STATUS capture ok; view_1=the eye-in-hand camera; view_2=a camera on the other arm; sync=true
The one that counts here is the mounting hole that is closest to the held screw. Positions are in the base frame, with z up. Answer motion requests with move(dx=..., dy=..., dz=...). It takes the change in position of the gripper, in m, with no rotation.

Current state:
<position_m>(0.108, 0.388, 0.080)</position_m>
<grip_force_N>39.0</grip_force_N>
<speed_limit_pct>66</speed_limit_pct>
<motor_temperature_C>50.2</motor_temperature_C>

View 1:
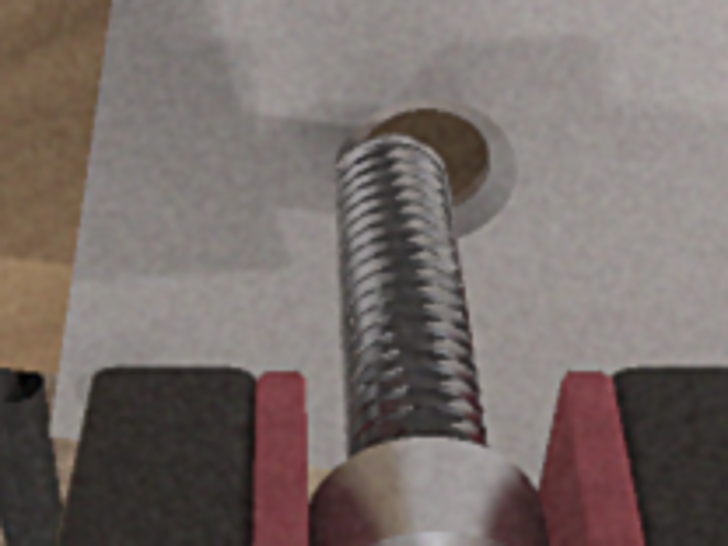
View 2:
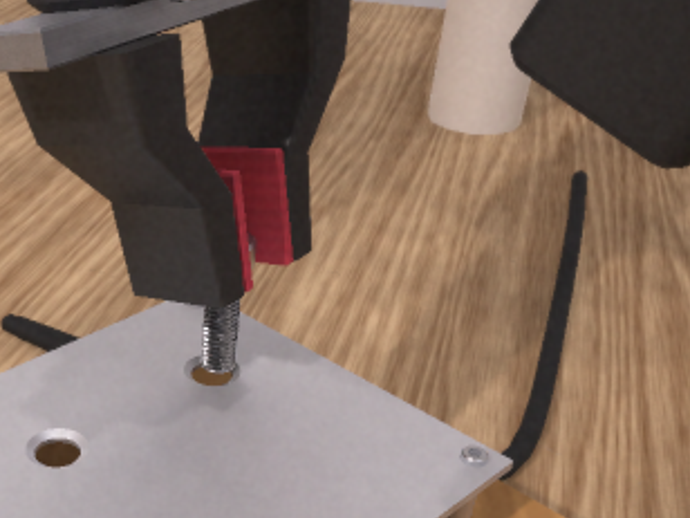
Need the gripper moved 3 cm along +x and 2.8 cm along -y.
move(dx=0.030, dy=-0.028, dz=0.000)

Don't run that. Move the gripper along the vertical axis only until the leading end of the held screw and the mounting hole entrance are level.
move(dx=0.000, dy=0.000, dz=0.000)
